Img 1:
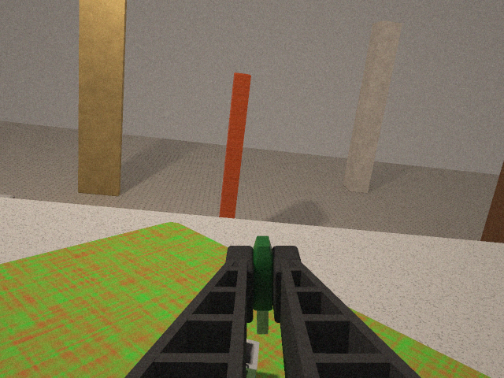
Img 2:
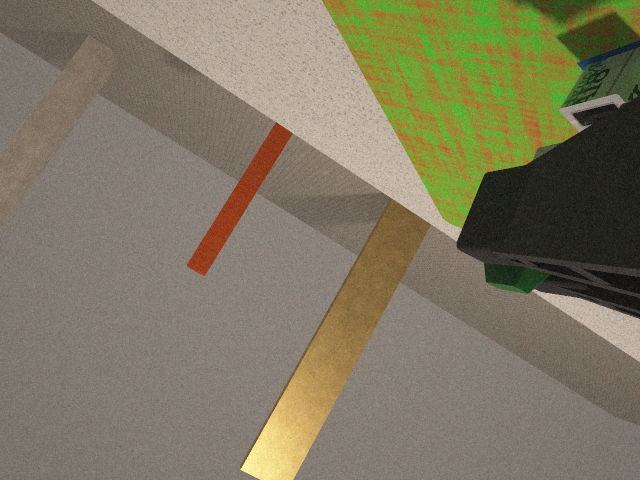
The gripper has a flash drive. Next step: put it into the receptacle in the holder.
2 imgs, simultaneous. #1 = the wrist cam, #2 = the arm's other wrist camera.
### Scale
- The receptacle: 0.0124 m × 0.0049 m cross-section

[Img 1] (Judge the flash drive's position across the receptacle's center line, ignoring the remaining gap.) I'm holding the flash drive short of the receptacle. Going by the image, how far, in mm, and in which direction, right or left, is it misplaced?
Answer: 3.7 mm, right
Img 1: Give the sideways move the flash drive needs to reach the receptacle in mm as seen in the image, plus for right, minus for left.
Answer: -3.7 mm
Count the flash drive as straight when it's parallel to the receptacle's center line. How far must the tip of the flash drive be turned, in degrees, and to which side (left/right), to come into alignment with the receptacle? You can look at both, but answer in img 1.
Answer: 11.9 degrees, left
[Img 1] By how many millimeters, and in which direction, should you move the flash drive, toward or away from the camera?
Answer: 1.0 mm toward the camera
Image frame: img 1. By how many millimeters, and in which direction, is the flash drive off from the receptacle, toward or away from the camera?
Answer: 1.0 mm away from the camera
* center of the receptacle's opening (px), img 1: (246, 352)
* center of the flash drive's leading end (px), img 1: (262, 325)
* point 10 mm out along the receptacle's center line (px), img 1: (251, 332)
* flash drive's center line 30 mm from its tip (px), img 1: (262, 258)
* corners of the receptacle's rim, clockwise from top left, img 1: (242, 341), (253, 344), (251, 364), (239, 361)
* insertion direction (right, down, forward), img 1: [-0.21, 0.94, 0.27]
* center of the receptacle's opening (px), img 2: (597, 115)
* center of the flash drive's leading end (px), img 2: (561, 147)
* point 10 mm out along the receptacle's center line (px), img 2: (579, 145)
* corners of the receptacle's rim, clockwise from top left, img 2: (571, 113), (614, 103), (625, 116), (582, 126)
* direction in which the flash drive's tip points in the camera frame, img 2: [0.40, -0.91, 0.12]
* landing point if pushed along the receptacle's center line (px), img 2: (586, 105)
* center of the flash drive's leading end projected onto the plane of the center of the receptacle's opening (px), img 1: (255, 353)
